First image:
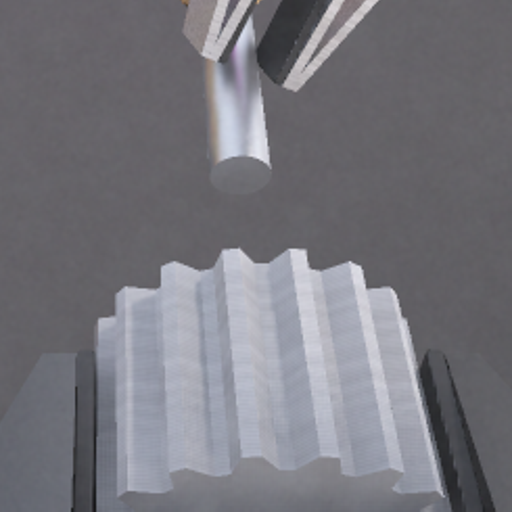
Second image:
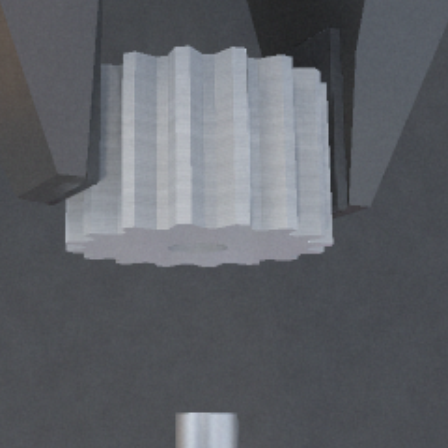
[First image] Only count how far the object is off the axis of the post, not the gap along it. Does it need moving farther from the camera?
No.
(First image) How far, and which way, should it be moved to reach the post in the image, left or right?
0.9 mm right
